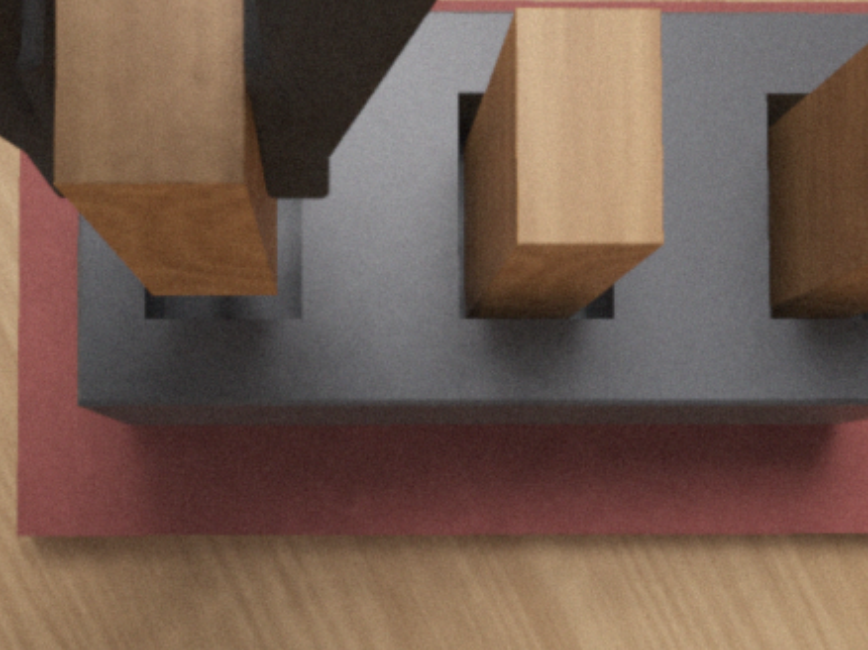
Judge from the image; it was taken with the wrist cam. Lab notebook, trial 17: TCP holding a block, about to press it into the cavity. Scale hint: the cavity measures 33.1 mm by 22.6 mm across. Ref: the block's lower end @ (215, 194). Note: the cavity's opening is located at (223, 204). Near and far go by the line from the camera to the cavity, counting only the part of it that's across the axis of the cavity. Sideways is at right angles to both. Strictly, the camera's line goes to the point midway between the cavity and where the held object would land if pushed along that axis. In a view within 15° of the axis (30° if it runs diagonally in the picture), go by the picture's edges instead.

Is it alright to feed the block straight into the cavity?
Yes. It's lined up and straight, so push it straight in.
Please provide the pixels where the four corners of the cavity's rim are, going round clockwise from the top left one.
(145, 90), (302, 91), (302, 319), (144, 319)
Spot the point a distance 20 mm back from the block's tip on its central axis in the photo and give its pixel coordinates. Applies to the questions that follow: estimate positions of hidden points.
(193, 140)
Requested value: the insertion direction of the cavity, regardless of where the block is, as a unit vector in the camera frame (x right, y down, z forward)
[-0.02, 0.03, 1.00]
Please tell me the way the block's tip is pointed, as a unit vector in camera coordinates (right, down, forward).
[-0.01, 0.03, 1.00]
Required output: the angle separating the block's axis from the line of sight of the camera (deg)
19
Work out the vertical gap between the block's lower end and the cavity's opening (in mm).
9
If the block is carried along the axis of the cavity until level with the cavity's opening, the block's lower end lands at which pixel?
(222, 214)
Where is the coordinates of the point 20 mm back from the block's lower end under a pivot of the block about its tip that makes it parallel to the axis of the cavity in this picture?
(194, 140)
